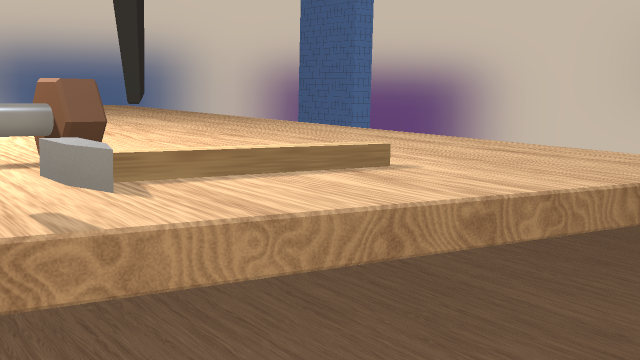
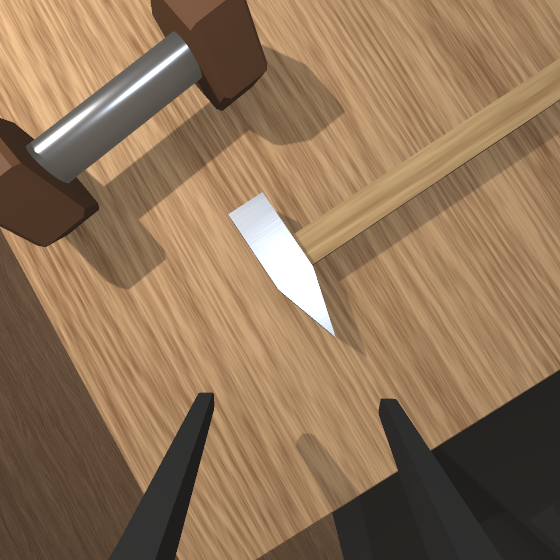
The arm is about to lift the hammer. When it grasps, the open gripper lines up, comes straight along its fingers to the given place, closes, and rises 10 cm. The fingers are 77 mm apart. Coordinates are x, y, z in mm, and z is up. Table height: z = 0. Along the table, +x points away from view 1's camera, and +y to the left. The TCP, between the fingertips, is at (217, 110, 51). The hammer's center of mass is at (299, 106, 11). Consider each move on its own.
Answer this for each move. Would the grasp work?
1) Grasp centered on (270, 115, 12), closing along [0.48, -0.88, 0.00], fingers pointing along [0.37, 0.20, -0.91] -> Yes
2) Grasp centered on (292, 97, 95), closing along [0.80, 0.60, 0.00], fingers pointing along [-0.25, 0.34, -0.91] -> No
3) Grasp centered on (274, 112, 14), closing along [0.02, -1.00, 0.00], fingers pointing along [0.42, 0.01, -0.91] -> Yes
